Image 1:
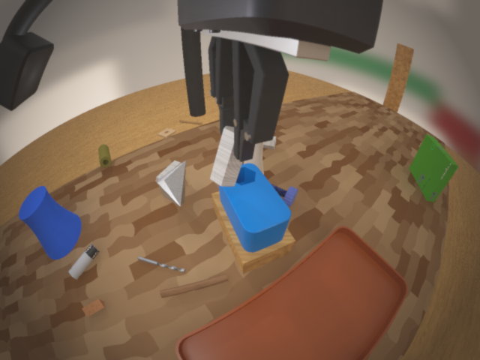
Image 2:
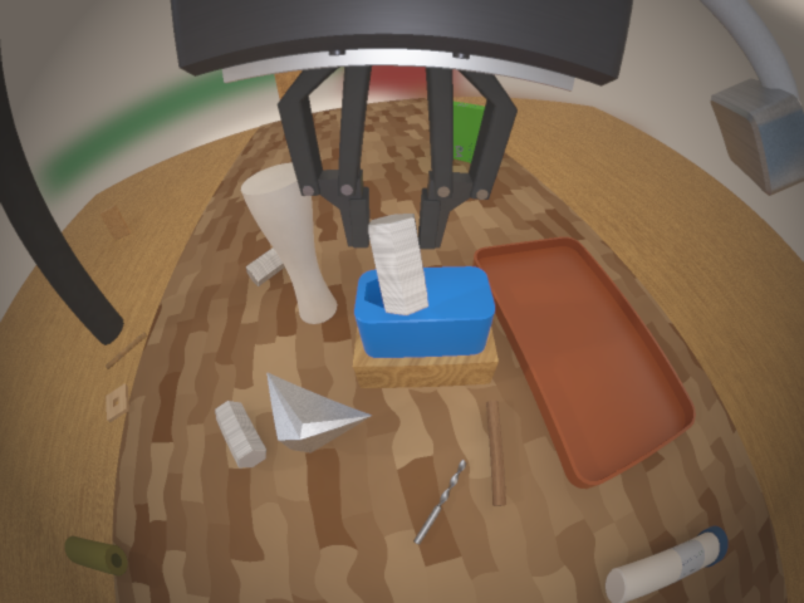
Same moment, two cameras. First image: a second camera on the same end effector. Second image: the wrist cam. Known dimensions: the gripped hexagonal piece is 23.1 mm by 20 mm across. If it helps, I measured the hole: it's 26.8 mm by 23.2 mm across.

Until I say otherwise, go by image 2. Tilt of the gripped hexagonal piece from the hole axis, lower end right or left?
Right
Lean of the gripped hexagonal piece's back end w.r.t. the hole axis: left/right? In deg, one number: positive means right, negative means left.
-5
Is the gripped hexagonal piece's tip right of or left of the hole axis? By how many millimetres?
Right, 10.6 mm
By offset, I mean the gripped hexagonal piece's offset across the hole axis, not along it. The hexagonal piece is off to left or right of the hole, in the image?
Right
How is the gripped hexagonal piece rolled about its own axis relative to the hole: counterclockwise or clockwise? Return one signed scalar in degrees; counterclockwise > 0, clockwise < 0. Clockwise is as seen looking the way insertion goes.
+1
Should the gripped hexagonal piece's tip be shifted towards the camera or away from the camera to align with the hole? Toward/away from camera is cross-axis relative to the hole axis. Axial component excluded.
Away
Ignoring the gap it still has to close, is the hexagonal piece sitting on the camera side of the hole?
Yes
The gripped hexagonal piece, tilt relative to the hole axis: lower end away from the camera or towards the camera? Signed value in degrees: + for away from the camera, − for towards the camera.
-23
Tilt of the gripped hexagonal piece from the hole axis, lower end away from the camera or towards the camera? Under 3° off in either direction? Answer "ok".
Towards
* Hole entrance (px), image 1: (243, 175)
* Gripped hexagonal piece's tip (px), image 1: (222, 180)
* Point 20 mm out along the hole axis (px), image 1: (243, 158)
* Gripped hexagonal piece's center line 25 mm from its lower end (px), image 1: (231, 152)
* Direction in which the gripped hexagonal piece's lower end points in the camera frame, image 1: [-0.29, 0.85, 0.44]
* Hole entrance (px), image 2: (385, 290)
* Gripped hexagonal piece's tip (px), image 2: (407, 304)
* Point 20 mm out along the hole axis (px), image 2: (381, 264)
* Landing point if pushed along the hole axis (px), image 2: (408, 322)
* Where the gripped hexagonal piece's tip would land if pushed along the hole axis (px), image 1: (224, 191)
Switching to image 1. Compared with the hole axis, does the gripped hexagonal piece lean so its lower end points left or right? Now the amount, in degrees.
Left, 18°
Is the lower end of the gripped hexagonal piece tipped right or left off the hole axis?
Left
